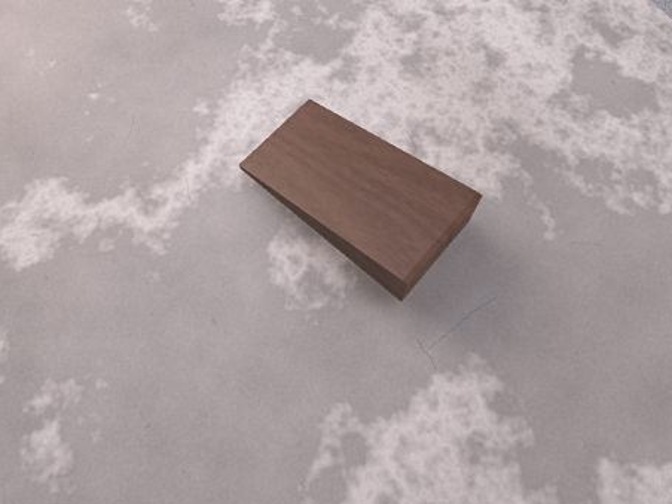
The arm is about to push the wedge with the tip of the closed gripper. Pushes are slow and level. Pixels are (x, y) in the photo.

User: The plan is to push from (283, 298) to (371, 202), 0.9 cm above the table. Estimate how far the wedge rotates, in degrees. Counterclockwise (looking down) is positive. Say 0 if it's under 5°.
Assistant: 0
